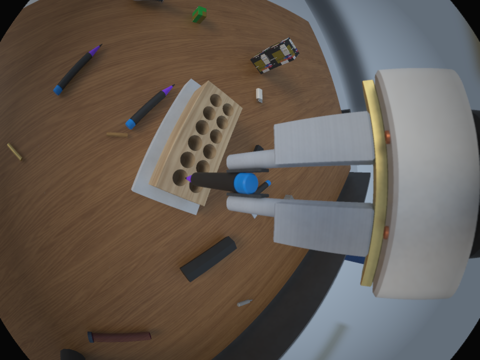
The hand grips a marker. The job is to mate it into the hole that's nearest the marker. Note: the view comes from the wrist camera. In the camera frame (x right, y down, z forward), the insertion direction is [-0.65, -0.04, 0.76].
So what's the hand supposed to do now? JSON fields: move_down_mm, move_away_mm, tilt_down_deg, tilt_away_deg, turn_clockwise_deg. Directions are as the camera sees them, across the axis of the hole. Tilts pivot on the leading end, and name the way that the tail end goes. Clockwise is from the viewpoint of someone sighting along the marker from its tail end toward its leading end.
{"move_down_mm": 0.0, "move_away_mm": -1.3, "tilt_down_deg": 0, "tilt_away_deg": 0, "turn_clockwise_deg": 0}
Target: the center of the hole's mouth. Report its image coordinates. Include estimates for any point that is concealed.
[180, 177]
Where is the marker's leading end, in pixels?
[185, 178]
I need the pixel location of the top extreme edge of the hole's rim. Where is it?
[181, 169]
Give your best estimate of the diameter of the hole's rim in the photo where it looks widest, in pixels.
17 px
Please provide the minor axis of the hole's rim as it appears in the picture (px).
15 px
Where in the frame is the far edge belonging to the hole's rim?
[188, 178]
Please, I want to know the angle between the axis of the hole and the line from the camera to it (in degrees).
21°
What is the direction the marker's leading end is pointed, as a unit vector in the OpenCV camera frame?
[-0.65, -0.04, 0.76]
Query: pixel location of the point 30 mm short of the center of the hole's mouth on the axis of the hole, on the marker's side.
[191, 178]
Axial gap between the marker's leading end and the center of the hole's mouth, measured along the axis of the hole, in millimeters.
Unclear from this far: about 6 to 26 mm. A closer look would settle it.
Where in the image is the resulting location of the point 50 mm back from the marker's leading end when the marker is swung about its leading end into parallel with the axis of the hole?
[209, 180]
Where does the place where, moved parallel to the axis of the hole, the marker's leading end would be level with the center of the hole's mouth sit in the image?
[181, 177]
